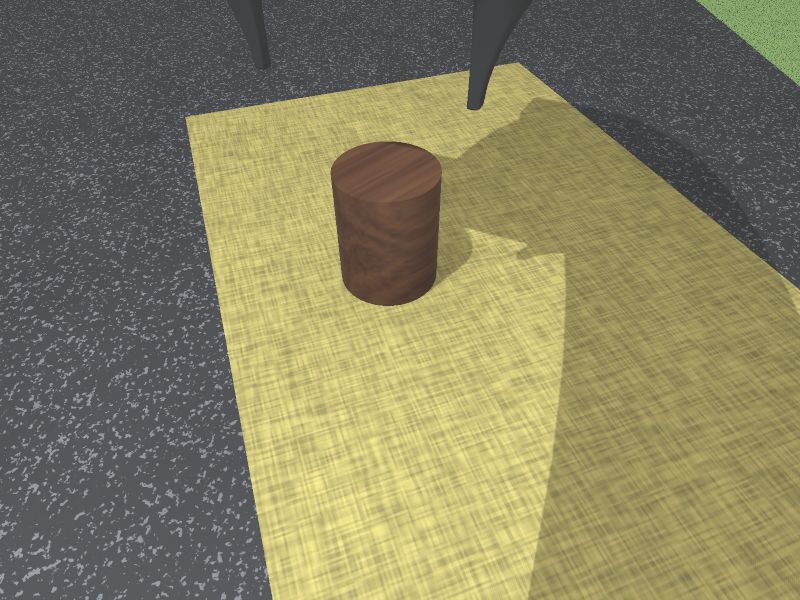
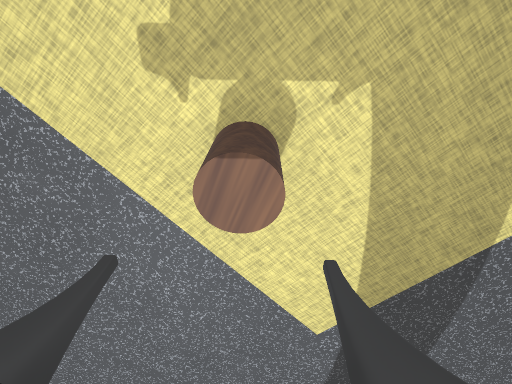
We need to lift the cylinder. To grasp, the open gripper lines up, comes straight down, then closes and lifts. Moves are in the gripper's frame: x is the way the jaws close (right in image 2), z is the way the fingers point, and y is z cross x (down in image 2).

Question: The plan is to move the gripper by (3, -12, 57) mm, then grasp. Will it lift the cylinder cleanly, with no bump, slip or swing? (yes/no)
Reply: yes
